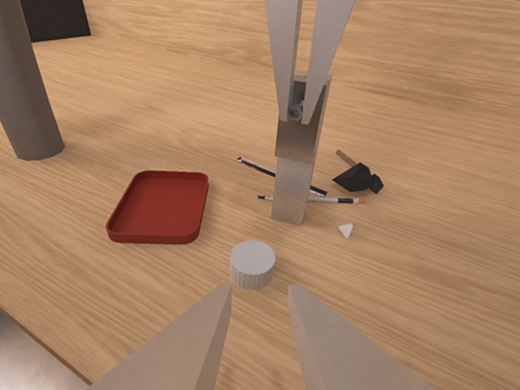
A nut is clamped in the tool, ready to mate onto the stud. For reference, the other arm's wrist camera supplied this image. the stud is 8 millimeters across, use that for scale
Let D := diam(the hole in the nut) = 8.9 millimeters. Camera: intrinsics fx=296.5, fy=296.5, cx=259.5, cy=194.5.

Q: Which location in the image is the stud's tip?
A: (299, 110)

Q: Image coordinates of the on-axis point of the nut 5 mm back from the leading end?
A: (295, 113)

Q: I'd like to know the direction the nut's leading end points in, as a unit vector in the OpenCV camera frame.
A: [0.40, -0.55, 0.73]

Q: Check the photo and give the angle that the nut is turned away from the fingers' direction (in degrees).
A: 92.8°

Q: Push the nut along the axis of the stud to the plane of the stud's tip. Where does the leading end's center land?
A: (298, 110)

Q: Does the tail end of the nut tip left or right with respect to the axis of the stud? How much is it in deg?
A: Hard to tell from this view: probably between 23.0° left and 10.0° right. A closer look or another angle would help.

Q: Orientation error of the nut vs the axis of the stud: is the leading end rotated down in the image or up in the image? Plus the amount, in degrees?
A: Hard to tell from this view: probably between 19.0° up and 14.0° down. A closer look or another angle would help.

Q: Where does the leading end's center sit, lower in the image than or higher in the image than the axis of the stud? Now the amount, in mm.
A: higher, 0.2 mm
